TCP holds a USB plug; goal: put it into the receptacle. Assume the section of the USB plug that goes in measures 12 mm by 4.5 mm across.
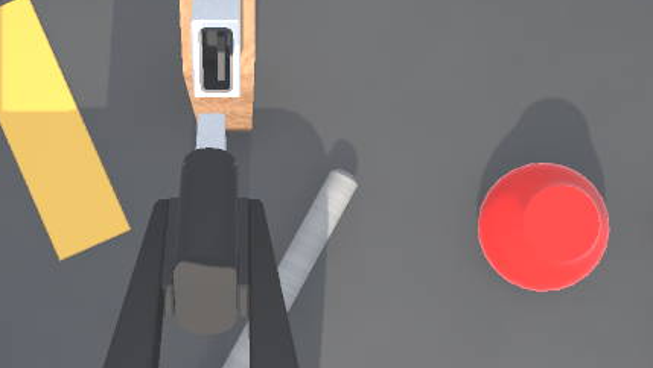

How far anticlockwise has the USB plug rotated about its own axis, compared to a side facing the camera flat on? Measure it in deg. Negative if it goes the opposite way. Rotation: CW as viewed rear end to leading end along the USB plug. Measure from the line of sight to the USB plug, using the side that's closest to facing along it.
3
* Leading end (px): (212, 142)
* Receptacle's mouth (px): (216, 60)
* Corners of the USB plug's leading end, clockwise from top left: (198, 112), (225, 112), (226, 171), (200, 171)
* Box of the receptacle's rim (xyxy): [201, 31, 230, 89]
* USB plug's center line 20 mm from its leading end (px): (209, 217)
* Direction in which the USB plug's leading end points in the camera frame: [0.00, -0.66, 0.75]
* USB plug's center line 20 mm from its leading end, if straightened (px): (209, 218)
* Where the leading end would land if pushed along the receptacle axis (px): (216, 60)
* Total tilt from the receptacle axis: 0 deg
